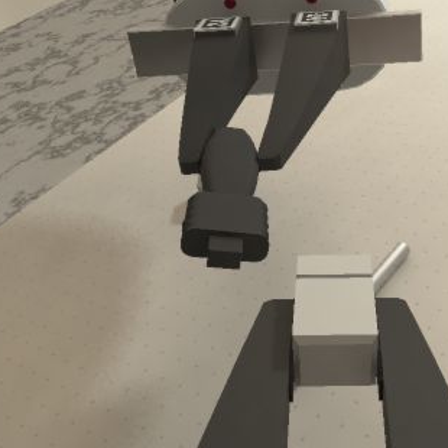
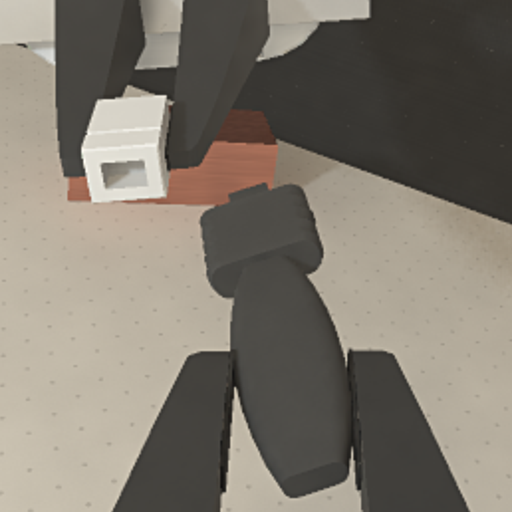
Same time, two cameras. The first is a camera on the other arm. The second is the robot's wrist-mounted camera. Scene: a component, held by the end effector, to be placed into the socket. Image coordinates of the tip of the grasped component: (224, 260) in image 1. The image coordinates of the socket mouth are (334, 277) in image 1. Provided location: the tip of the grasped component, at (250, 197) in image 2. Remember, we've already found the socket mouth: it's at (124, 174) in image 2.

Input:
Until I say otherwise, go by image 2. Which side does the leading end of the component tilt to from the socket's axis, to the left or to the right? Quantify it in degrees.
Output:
Left, 6 deg
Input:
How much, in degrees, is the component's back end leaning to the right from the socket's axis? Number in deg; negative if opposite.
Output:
6
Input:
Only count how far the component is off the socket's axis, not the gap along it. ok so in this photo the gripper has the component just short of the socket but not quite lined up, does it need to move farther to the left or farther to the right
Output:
farther to the left
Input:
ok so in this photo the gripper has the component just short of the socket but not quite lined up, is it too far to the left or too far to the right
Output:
too far to the right
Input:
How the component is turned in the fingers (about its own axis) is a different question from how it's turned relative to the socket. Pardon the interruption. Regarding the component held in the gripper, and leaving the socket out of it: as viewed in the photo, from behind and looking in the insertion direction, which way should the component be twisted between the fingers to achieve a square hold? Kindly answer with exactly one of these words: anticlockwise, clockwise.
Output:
clockwise
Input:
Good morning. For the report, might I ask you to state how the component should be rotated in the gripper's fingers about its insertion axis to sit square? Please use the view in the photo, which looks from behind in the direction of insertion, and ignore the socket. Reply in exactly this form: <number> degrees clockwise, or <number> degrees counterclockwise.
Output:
15 degrees clockwise
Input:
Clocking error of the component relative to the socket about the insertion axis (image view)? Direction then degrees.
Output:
CCW 11 deg
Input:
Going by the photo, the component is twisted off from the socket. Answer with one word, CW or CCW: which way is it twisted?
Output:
CCW
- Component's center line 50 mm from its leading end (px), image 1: (230, 157)
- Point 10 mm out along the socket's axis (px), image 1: (334, 248)
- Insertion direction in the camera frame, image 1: [0.01, 0.47, -0.88]
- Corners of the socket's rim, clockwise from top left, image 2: (99, 163), (144, 159), (148, 186), (105, 189)
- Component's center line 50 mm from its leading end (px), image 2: (293, 384)
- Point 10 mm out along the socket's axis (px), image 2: (118, 201)
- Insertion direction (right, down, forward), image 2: [-0.09, -0.49, 0.87]
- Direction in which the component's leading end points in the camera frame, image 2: [-0.20, -0.49, 0.85]
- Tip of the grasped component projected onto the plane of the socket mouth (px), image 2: (250, 173)
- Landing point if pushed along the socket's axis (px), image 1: (217, 287)
